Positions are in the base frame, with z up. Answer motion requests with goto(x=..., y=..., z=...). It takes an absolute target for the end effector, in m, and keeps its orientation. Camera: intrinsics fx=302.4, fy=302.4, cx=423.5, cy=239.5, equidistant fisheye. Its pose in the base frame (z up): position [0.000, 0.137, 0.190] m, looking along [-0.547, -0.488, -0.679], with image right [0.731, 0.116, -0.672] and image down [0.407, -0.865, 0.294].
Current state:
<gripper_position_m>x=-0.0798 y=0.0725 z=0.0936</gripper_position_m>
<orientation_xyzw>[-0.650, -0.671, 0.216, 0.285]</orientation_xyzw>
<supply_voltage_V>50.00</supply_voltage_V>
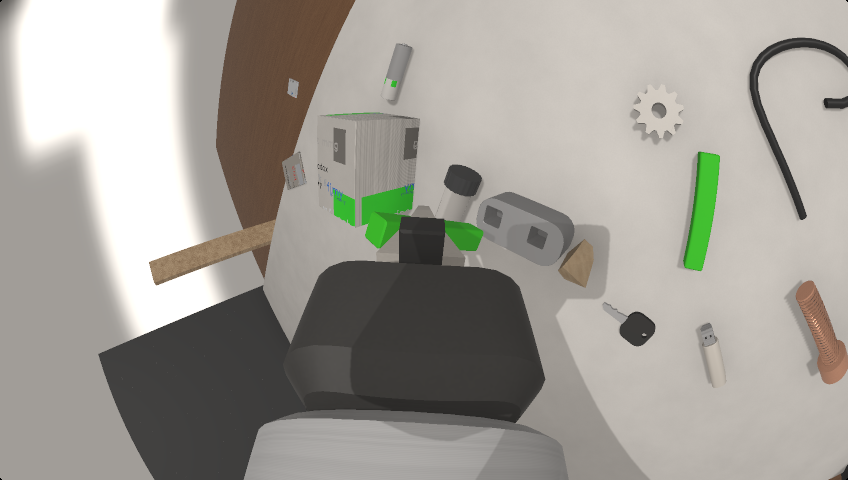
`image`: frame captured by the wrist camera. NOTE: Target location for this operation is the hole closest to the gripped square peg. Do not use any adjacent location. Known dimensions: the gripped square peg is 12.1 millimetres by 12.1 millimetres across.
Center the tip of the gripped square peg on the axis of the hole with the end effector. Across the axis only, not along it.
goto(x=-0.0876, y=0.0723, z=0.0936)
